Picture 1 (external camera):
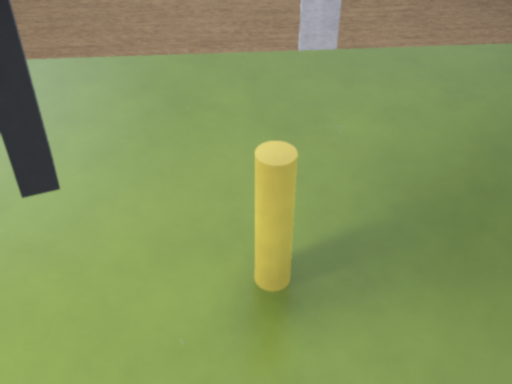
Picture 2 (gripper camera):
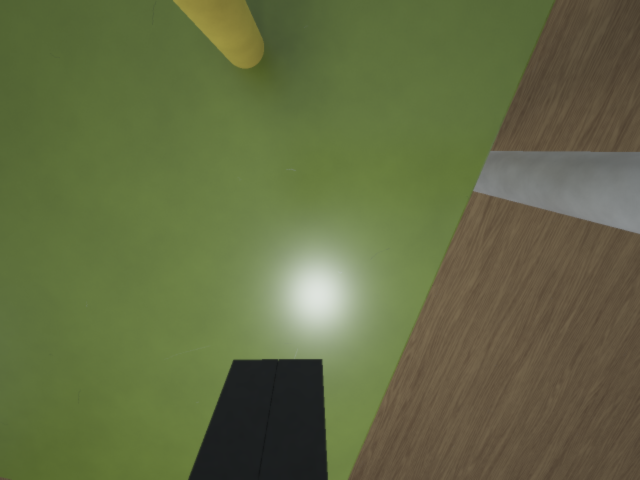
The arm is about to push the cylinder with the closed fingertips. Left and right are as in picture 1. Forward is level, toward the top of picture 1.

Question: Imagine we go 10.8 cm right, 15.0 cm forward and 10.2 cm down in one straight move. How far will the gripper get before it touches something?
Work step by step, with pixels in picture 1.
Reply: Path of the gripper's tip: (38, 176) to (269, 160)
Height above the table: 15.7 cm to 5.5 cm
Nothing is in the way.
Answer: All the way
